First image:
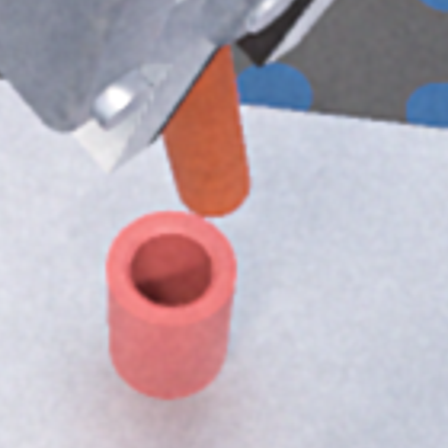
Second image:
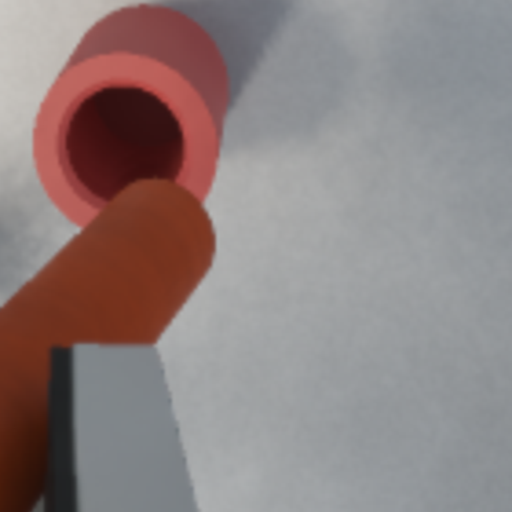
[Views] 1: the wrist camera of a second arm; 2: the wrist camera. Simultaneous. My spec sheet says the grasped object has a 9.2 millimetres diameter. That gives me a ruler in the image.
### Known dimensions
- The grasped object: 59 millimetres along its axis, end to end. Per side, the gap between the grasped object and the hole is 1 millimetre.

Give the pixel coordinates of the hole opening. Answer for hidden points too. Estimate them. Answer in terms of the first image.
x=171, y=266
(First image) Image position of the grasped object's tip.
x=213, y=185
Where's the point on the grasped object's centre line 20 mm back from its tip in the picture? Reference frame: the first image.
x=198, y=113
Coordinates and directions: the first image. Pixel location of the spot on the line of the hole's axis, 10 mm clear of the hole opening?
x=173, y=228
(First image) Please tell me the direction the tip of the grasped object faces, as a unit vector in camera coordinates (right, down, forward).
[0.14, 0.36, 0.92]
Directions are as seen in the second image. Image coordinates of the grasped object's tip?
x=162, y=233
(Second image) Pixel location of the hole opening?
x=124, y=147
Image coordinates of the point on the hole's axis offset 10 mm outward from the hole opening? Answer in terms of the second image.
x=111, y=180
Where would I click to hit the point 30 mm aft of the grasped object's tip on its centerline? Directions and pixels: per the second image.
x=31, y=383
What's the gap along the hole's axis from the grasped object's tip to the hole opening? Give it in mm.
16.7 mm
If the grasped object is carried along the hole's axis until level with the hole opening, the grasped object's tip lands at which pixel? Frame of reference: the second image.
x=177, y=173
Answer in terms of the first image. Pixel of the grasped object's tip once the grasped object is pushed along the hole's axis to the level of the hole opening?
x=208, y=252
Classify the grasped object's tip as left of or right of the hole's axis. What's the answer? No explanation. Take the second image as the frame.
right
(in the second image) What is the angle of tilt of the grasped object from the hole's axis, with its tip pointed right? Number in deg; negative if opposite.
10.8
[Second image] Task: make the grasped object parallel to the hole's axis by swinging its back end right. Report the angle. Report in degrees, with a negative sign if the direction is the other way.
10.8
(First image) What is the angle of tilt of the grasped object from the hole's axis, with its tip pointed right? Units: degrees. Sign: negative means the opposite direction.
7.1
